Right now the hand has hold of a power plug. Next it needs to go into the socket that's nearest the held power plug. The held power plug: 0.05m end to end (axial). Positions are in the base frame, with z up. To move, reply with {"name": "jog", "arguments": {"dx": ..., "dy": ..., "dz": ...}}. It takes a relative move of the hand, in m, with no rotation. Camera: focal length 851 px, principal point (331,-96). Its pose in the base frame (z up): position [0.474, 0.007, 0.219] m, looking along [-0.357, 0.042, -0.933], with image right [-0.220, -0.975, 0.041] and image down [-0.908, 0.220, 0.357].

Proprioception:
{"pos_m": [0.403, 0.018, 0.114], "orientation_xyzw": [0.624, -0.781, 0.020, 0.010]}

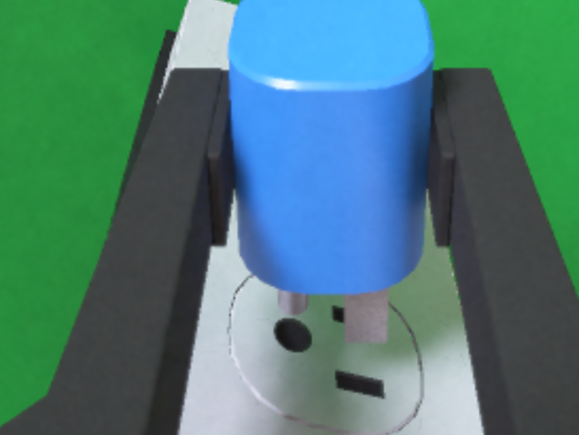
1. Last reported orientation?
[0.624, -0.781, 0.020, 0.010]
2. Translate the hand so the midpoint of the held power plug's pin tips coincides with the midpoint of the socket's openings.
{"name": "jog", "arguments": {"dx": -0.009, "dy": 0.003, "dz": -0.001}}
